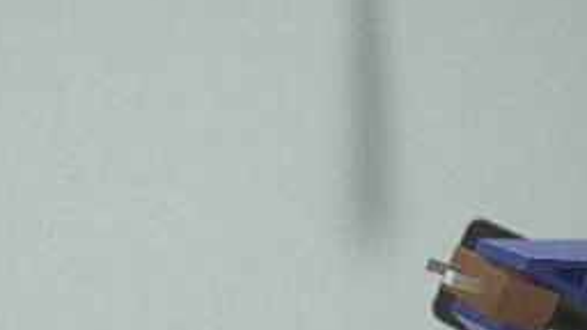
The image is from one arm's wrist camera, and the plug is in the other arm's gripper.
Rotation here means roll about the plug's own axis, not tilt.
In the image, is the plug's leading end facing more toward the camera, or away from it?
toward

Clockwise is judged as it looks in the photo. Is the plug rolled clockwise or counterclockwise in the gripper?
clockwise

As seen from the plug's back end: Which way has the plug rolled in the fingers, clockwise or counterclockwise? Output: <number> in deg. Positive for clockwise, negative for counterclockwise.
-6
